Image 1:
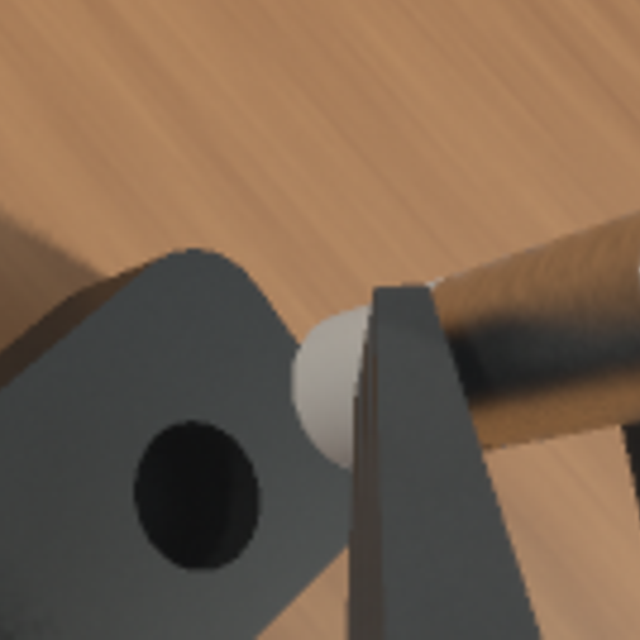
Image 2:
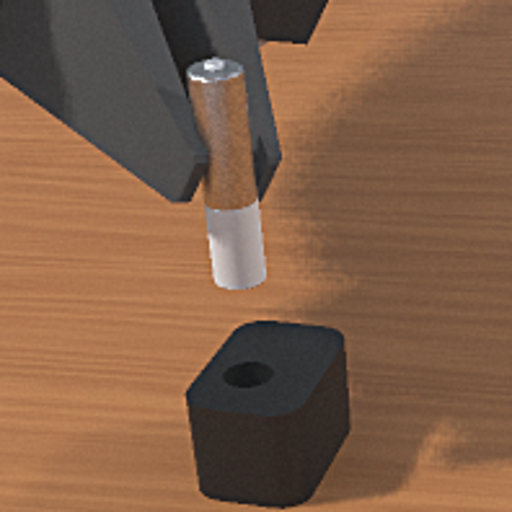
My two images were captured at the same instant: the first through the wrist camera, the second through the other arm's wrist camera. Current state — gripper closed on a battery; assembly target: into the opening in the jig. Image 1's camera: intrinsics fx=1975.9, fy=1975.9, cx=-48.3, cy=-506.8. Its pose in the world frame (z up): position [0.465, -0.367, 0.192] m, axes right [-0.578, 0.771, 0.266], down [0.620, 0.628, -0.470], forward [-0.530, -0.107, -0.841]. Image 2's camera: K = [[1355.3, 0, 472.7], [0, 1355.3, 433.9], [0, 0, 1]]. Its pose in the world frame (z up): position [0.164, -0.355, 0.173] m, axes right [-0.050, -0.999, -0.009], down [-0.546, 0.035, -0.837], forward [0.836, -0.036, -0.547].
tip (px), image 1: x=357, y=392
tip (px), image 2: x=240, y=278

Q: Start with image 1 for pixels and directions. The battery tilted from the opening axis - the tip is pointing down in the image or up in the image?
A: down

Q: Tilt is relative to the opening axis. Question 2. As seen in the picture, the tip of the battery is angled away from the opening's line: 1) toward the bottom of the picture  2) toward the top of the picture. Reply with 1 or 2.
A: 1
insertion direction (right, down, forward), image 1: [-0.27, 0.47, 0.84]
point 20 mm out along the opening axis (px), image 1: x=299, y=483

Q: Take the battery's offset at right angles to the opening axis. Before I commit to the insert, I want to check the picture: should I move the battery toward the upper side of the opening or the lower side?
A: Move it toward the lower side in the picture.

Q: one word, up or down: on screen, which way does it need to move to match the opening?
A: down
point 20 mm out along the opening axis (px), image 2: x=238, y=292
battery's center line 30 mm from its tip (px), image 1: x=589, y=329
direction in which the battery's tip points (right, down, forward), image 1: [-0.29, 0.50, 0.82]
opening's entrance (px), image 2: x=248, y=374
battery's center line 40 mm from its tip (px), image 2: x=217, y=89
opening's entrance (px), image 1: x=197, y=495
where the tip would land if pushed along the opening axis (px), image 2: x=253, y=388

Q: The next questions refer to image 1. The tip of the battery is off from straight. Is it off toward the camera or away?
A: toward

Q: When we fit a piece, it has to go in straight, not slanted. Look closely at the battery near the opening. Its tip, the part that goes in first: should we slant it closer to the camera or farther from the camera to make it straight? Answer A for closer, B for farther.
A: B
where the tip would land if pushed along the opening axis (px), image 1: x=219, y=420

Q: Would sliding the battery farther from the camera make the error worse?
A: Yes
